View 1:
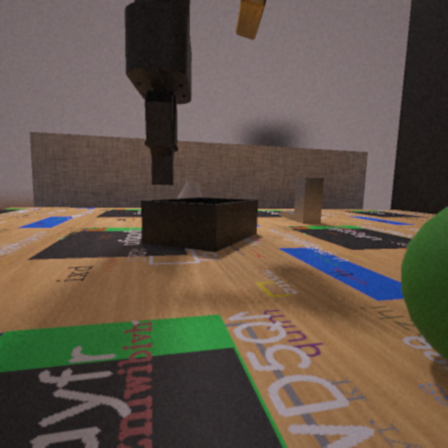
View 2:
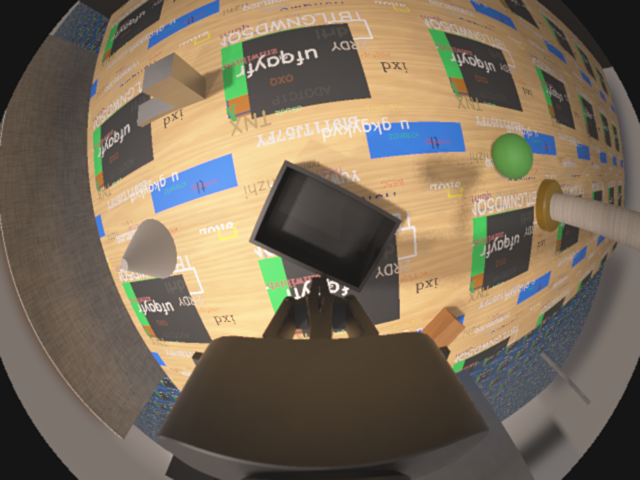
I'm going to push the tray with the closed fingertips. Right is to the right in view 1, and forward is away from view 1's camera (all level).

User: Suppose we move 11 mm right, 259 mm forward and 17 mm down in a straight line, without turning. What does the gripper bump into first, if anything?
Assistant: The plastic cone
